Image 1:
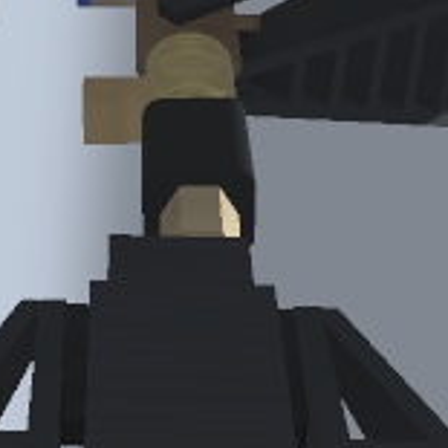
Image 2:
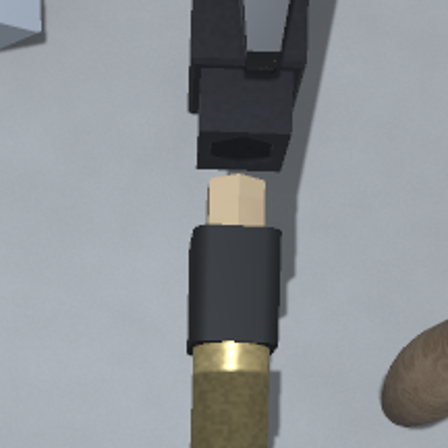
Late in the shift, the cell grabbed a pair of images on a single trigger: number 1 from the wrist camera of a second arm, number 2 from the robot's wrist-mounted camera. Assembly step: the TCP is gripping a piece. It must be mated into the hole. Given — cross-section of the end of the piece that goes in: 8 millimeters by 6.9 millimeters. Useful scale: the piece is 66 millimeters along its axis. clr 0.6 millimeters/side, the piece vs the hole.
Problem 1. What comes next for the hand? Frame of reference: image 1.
Twist the piece 3° counterclockwise, as seen from its back end. Move the piece 2.7 mm left and 1.1 mm toward the camera. Then slide it straight in.
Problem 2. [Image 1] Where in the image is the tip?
(201, 258)
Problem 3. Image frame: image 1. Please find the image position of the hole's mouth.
(175, 285)
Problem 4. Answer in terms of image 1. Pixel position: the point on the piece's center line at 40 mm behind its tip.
(187, 56)
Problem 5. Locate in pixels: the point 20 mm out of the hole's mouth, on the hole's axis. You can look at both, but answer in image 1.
(170, 167)
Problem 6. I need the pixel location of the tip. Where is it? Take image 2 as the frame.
(235, 184)
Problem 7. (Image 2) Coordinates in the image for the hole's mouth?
(241, 152)
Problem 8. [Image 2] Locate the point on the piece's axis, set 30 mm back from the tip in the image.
(229, 417)
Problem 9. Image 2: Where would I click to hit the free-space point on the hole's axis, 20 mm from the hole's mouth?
(237, 302)
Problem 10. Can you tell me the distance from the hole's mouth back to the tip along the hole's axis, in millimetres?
5.4 mm
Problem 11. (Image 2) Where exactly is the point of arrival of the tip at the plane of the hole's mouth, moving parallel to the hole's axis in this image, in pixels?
(237, 143)
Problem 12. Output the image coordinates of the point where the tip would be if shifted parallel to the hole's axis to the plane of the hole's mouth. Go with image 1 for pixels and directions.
(204, 292)
